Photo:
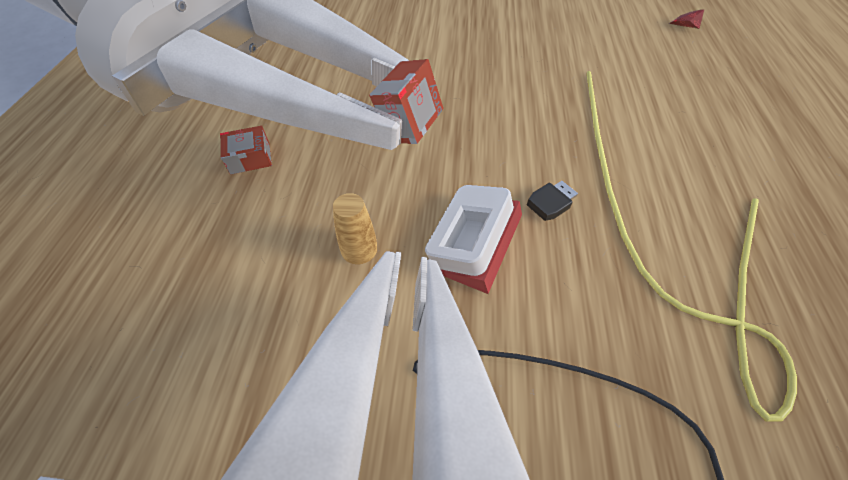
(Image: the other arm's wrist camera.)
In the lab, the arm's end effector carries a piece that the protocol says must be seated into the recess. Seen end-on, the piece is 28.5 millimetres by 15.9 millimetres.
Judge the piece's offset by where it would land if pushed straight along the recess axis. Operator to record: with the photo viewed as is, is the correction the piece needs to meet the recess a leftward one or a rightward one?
Rightward
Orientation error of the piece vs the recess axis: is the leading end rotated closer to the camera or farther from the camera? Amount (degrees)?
0°
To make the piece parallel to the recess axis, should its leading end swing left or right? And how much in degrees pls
0°
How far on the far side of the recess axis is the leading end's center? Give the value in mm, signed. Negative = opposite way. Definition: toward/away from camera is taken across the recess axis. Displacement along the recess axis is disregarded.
+14.7
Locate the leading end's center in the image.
(417, 126)
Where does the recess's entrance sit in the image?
(466, 227)
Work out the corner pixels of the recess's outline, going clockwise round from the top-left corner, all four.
(462, 207), (488, 210), (470, 248), (443, 244)
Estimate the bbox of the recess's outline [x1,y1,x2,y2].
[443, 207, 488, 248]
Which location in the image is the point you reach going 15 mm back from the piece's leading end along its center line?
(407, 98)
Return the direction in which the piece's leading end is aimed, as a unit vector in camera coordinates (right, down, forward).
[0.30, 0.65, 0.69]
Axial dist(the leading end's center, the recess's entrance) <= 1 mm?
No
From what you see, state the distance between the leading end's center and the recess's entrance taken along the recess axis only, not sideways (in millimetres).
62.0
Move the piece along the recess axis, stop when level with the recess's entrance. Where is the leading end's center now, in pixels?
(450, 214)
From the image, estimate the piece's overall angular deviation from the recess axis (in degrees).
0
